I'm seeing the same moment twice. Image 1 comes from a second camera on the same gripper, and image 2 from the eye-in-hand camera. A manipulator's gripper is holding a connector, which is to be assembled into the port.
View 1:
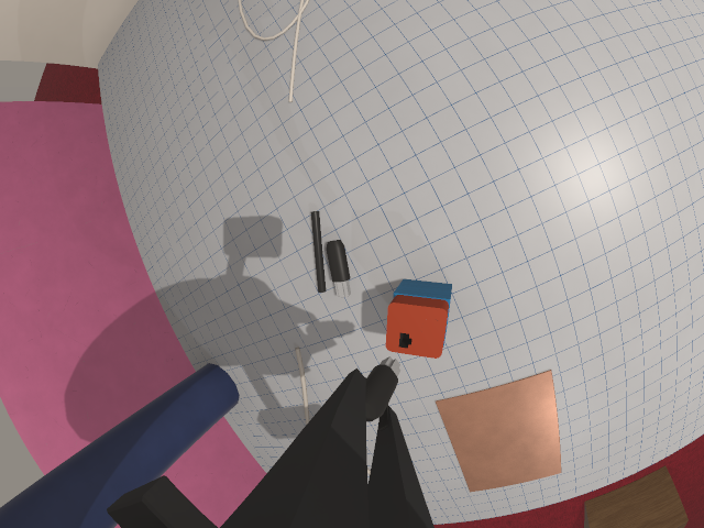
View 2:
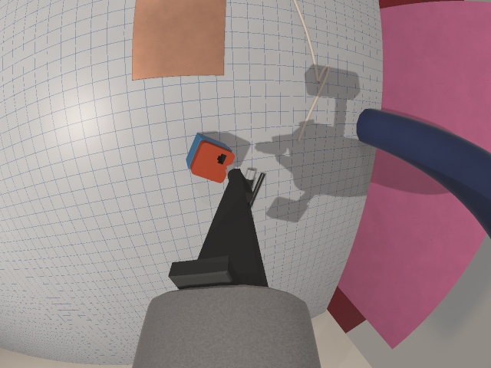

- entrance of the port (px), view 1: (404, 340)
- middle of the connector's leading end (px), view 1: (391, 365)
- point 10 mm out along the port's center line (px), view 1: (401, 347)
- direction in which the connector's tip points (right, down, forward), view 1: [0.36, -0.14, 0.92]
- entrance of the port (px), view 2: (222, 159)
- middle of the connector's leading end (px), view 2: (230, 169)
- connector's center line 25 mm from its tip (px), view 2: (237, 181)
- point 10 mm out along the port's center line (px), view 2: (224, 161)
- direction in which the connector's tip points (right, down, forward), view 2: [-0.31, -0.47, 0.83]
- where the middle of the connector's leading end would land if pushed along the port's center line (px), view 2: (222, 159)
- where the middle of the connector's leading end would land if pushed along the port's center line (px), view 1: (403, 339)
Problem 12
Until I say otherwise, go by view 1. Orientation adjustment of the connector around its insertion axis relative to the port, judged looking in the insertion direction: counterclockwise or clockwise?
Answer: clockwise
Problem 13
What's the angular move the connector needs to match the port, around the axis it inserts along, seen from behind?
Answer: 42 degrees clockwise
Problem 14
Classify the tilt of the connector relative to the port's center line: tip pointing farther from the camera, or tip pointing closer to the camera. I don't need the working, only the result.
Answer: farther
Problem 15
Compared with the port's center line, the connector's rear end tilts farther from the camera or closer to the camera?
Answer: closer
